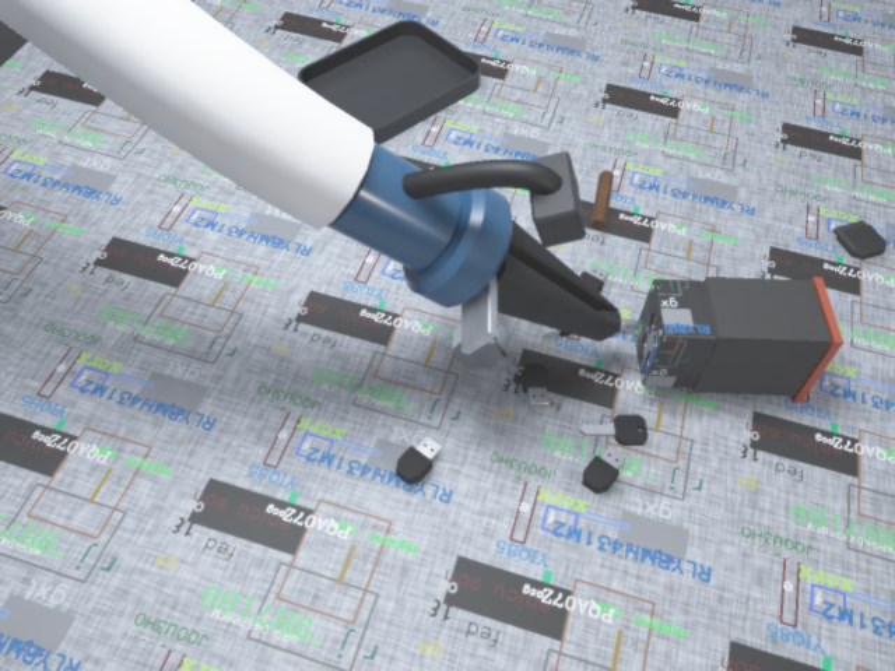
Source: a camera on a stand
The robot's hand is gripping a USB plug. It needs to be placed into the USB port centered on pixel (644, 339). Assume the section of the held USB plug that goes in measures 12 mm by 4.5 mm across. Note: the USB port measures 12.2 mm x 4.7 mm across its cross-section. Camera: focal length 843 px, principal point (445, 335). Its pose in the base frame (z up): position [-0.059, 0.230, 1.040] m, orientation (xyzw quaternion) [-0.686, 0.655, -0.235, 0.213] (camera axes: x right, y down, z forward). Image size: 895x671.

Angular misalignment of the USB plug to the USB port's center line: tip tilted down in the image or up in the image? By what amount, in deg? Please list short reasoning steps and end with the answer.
Tip at (634, 327)
10 mm back along its center line: (619, 325)
If it were straight, that would be at (618, 327)
The difference has a component of 1.5 px up in the image
At about 1.57 px/mm, that's 1.5 / 1.57 = 1.0 mm
Its tail end leans asin(1.0 / 10) = 6° that way, so its tip points down in the image
Final answer: 6° down
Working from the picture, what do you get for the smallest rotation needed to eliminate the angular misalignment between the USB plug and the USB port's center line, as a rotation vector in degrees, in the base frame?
[-9, 0, 0]
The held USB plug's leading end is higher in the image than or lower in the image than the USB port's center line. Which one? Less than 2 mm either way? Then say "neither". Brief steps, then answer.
Tip at (634, 327), USB port at (644, 339)
Gap along the axis ≈ 6.6 mm
Pushed straight in, it lands at (644, 328)
Its miss has a component of 11.3 px up in the image
Scale that way ≈ 1.57 px/mm
Offset = 11.3 / 1.57 = 7.2 mm
Final answer: Higher
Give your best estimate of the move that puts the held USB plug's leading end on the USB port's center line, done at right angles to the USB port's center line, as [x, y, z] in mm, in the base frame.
[-6.9, -0.1, -2.8]
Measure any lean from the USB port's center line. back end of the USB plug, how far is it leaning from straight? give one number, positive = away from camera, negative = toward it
-7°
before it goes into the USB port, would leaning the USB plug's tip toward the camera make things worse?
no
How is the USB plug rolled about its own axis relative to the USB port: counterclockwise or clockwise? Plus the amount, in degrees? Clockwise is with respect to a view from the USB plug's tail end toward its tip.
Hard to tell from this view: somewhere between 30° clockwise and 5° counterclockwise. A closer look or another angle would help.
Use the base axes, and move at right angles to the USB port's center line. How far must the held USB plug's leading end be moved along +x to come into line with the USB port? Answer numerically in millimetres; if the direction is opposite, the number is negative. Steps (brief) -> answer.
Move down in the image ≈ 7.2 mm, along [-0.79, -0.02, -0.61]
Move farther from the camera ≈ -2.0 mm, along [0.61, 0.01, -0.79]
x: 7.2 × -0.79 + -2.0 × 0.61 = -6.9 mm
Final answer: -6.9
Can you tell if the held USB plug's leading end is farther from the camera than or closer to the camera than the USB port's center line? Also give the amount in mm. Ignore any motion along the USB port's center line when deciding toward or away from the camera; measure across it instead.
Unclear from this view: probably between 10.0 mm closer and 5.0 mm farther. A closer look or another angle would help.
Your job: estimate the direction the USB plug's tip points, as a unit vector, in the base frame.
[0.02, -0.99, -0.16]
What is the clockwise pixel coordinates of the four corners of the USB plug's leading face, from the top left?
(637, 319), (638, 325), (630, 335), (630, 330)
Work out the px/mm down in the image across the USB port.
1.6
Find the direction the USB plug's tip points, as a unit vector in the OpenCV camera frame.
[0.98, 0.13, 0.16]
